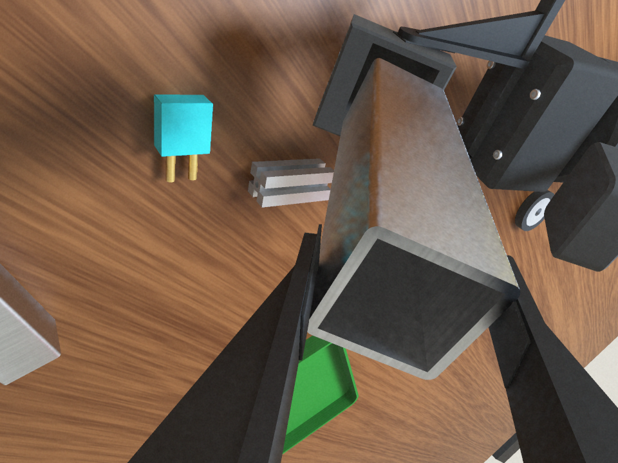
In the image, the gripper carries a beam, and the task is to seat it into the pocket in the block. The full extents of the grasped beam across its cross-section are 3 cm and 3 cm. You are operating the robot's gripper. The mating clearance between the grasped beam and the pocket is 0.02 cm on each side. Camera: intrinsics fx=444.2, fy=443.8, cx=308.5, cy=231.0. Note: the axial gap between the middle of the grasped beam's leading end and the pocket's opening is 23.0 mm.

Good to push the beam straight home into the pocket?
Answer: No. Twist the beam 4° counterclockwise, as seen from its rear end. Then slide it straight in.
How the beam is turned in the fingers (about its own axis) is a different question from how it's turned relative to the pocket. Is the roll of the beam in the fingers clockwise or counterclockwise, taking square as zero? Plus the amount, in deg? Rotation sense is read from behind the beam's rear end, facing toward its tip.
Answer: 21° clockwise
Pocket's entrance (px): (390, 90)
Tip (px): (391, 108)
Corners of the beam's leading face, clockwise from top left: (376, 55), (446, 90), (405, 156), (340, 125)
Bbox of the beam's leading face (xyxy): [340, 55, 446, 156]
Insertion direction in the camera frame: [0.13, -0.57, 0.81]
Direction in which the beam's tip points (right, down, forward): [0.13, -0.57, 0.81]
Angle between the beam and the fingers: 0°
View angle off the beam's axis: 19°
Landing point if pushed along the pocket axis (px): (390, 90)
